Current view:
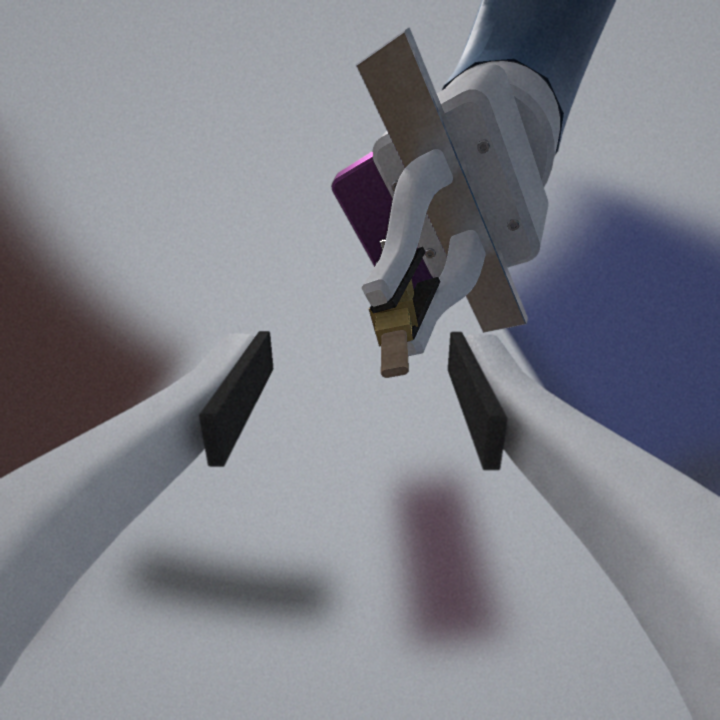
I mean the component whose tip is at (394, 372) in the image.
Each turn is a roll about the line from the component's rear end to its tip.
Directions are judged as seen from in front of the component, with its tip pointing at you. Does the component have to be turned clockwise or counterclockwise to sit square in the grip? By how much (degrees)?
Counterclockwise, 15 degrees
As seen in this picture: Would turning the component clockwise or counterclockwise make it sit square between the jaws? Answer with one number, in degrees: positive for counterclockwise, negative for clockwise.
+15
